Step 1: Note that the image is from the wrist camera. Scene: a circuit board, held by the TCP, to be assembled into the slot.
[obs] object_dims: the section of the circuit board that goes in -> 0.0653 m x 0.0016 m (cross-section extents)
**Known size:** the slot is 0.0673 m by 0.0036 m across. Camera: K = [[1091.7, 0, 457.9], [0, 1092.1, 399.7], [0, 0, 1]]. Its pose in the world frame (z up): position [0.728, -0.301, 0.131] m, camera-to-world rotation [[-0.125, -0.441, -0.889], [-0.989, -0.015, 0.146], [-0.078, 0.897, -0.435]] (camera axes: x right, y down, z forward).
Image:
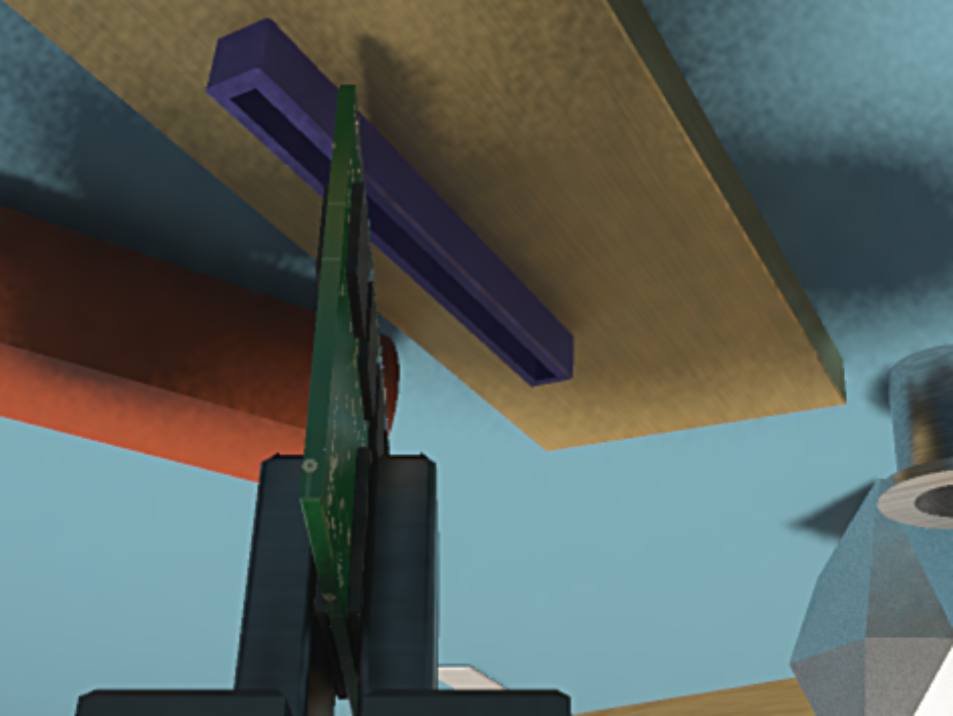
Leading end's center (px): (369, 302)
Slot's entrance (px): (423, 263)
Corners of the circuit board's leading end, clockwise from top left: (339, 93), (356, 93), (390, 443), (378, 443)
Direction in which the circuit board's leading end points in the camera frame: [0.00, -0.82, 0.57]
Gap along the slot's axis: 6.4 mm
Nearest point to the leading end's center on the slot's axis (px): (418, 308)
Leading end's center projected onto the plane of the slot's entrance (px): (375, 257)
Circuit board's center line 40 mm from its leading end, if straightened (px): (326, 632)
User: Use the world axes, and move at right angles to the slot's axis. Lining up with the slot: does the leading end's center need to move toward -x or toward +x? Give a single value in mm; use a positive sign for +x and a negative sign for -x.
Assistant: -1.3
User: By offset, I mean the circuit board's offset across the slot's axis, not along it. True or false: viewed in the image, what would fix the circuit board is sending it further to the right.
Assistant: True
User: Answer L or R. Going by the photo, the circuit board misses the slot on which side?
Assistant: L
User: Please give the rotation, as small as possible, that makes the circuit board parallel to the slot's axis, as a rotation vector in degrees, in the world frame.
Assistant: [-6, -8, 0]
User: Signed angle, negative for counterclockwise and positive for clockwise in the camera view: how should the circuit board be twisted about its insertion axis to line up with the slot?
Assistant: -30.6°
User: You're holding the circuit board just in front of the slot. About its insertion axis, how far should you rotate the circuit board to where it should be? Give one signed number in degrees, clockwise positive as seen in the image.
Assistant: -30.6°
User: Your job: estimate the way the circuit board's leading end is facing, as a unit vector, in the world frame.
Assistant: [-0.14, 0.10, -0.98]
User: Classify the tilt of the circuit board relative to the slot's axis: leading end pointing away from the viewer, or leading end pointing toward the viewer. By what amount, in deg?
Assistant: Away, 9.4 degrees
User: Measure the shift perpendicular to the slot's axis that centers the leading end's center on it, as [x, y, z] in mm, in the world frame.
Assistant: [-1.3, -5.7, 0.0]
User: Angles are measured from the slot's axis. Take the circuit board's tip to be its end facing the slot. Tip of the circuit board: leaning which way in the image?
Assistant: Left
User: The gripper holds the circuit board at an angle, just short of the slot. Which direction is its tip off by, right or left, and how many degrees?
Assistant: Left, 3.4 degrees
